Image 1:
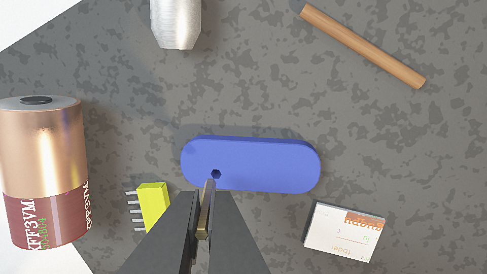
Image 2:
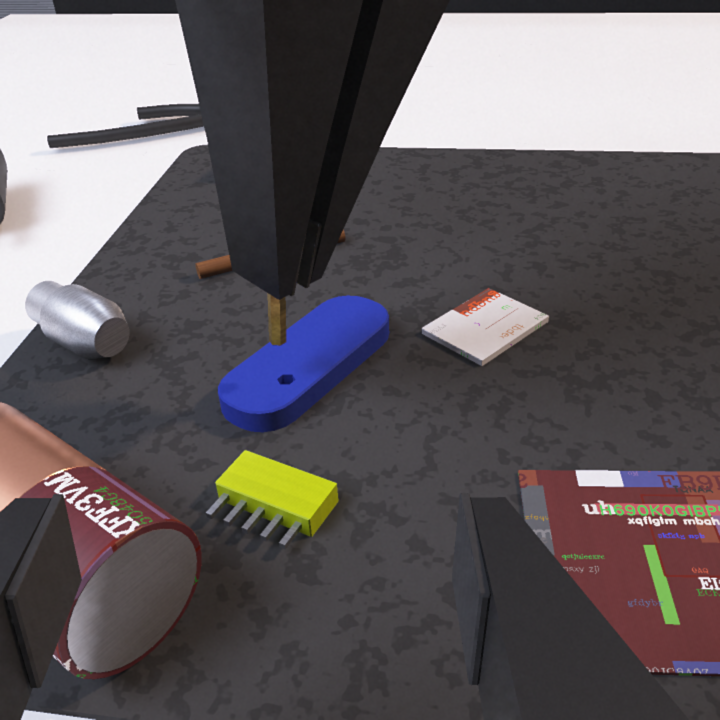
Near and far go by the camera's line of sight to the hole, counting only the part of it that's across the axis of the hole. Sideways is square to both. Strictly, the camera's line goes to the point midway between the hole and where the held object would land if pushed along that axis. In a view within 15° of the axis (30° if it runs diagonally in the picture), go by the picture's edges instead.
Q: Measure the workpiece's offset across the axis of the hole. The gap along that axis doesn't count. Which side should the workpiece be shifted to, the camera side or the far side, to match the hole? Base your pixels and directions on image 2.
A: The camera side, 1.1 mm.

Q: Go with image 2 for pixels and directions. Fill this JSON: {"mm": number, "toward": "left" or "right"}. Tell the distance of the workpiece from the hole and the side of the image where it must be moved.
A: {"mm": 1.0, "toward": "right"}

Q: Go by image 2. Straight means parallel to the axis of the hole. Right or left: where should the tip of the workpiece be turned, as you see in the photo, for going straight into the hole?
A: right

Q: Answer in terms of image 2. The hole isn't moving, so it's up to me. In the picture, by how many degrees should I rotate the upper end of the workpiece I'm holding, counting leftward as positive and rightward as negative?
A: 5.3°

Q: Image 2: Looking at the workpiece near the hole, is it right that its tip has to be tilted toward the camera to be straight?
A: No

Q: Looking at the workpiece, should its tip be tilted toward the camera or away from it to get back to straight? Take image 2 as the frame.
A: away
